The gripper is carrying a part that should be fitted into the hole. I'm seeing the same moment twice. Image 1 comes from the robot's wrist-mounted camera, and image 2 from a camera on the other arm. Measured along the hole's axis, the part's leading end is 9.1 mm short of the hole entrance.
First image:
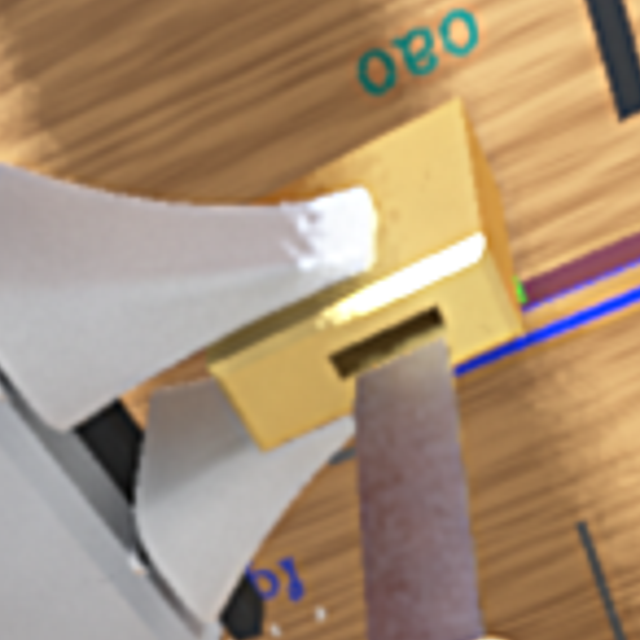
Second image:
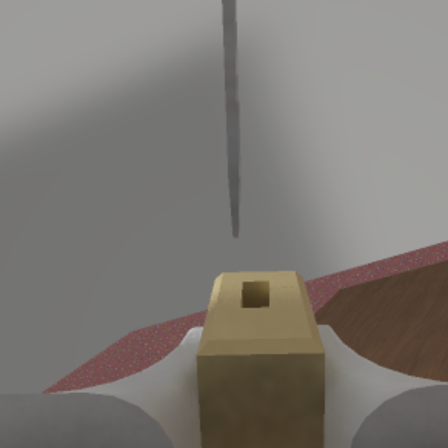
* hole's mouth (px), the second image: (255, 293)
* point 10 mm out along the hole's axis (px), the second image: (254, 226)
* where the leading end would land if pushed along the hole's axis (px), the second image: (238, 289)
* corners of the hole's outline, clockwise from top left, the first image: (326, 355), (436, 304), (449, 331), (341, 381)
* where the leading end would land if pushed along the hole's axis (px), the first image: (396, 318)
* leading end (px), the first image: (400, 358)
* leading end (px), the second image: (236, 230)

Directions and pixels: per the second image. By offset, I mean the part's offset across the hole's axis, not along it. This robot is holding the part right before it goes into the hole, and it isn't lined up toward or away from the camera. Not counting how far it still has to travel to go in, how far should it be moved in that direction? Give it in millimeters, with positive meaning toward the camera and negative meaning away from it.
+3 mm

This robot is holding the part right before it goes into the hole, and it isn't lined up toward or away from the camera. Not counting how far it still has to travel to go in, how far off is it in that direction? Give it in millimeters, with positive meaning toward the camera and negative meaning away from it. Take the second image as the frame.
-3 mm
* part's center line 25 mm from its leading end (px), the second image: (230, 47)
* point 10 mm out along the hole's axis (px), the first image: (391, 387)
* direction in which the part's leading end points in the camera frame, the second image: [0.02, 0.94, 0.35]
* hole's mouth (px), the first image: (388, 343)
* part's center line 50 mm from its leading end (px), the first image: (423, 618)

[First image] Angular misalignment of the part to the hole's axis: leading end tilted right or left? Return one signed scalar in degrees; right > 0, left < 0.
0
